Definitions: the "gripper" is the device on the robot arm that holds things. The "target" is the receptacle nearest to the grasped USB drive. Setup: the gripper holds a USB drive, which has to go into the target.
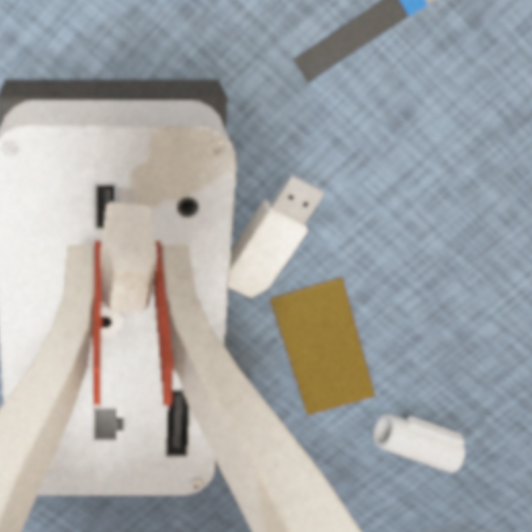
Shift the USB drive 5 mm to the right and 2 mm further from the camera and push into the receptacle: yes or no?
No. That move goes the wrong way. Roll the USB drive 6° anticlockwise, as seen from its tail end. Shift the USB drive 5 mm to the left and 2 mm further from the camera. Then guide it straight in.
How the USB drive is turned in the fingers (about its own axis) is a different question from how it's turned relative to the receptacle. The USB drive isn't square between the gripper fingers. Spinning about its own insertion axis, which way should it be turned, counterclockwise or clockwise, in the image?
counterclockwise
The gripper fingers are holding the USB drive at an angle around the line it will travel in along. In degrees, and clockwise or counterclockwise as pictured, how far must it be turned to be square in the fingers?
6 degrees, counterclockwise
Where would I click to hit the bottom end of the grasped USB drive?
(124,209)
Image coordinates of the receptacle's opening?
(105,207)
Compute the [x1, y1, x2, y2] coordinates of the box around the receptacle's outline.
[95, 185, 115, 229]
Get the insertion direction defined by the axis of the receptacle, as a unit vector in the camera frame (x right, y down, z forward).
[0.00, -0.39, 0.92]
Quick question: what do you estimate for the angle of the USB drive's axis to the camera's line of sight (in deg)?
25
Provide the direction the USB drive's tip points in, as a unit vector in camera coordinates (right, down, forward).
[0.00, -0.39, 0.92]
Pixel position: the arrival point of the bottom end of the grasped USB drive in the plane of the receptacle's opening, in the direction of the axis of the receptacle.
(124,201)
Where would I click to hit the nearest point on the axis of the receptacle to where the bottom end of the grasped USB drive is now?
(105,215)
